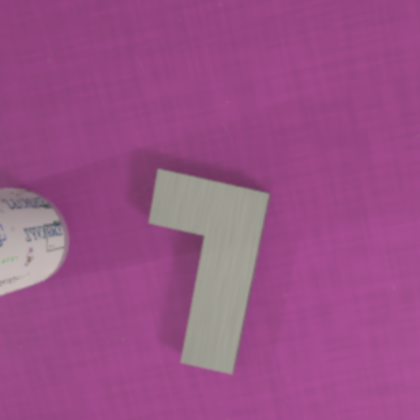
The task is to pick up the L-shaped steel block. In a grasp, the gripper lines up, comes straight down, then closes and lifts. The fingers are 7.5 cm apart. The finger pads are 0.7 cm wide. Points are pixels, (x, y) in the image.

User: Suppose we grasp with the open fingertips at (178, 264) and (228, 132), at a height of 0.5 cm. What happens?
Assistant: It's held firmly, and lifts cleanly.
